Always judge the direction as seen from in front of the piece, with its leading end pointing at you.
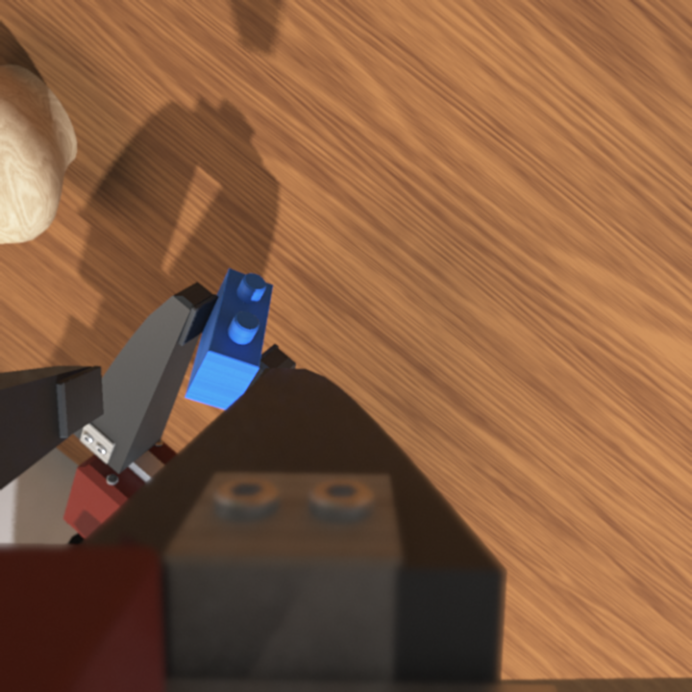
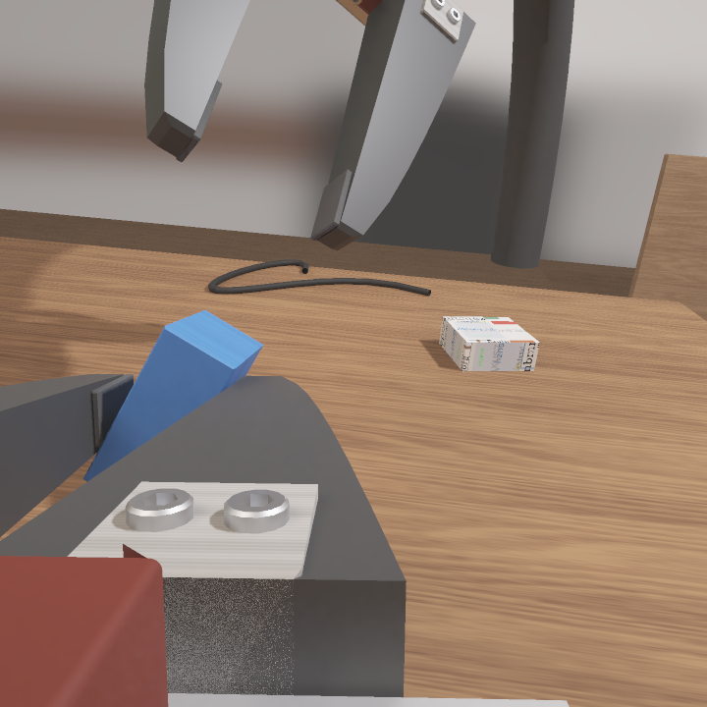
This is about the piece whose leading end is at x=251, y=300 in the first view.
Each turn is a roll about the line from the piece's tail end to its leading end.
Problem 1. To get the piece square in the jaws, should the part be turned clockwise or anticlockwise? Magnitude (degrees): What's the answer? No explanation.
Clockwise, 30 degrees
